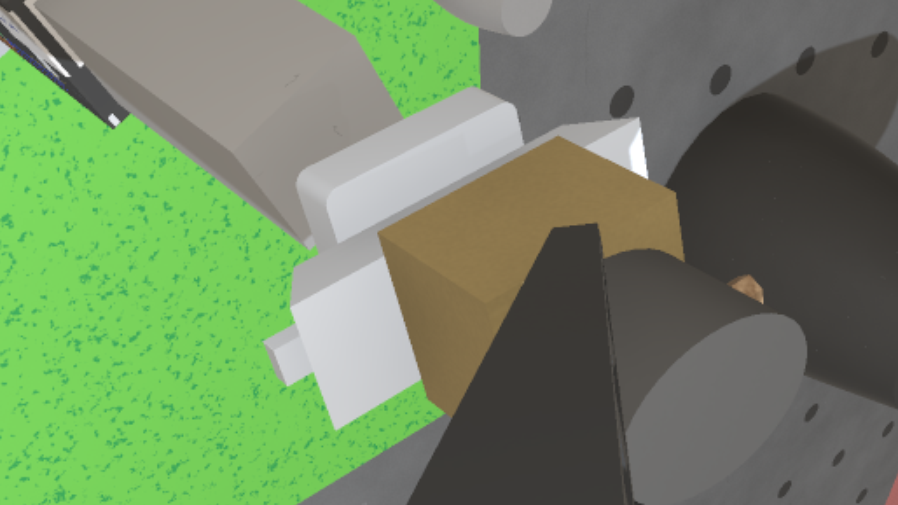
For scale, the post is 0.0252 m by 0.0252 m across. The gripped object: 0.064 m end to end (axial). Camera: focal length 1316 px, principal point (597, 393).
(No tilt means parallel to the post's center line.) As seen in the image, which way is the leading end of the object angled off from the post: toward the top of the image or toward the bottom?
bottom
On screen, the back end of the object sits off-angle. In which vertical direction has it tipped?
Up
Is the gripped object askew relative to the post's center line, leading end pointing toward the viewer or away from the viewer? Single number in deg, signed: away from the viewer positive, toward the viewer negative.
11
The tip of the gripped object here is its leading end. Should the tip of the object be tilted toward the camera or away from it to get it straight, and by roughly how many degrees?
Toward the camera, 11°
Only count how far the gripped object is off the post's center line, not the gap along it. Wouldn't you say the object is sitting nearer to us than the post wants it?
No
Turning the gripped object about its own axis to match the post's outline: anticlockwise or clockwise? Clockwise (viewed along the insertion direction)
anticlockwise
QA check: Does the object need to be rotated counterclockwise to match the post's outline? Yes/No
Yes
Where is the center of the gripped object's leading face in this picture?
(415, 221)
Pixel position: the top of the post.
(331, 147)
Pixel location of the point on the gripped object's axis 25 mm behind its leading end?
(515, 284)
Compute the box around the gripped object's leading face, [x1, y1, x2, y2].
[290, 80, 519, 357]
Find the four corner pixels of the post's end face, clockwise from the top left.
(231, 152), (354, 35), (418, 143), (309, 250)
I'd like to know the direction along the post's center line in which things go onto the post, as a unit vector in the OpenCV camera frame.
[-0.70, -0.51, 0.50]
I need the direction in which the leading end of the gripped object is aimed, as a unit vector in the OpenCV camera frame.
[-0.63, -0.42, 0.65]
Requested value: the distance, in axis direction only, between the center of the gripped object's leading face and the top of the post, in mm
20.7
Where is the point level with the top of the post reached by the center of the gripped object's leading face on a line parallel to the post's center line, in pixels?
(330, 162)
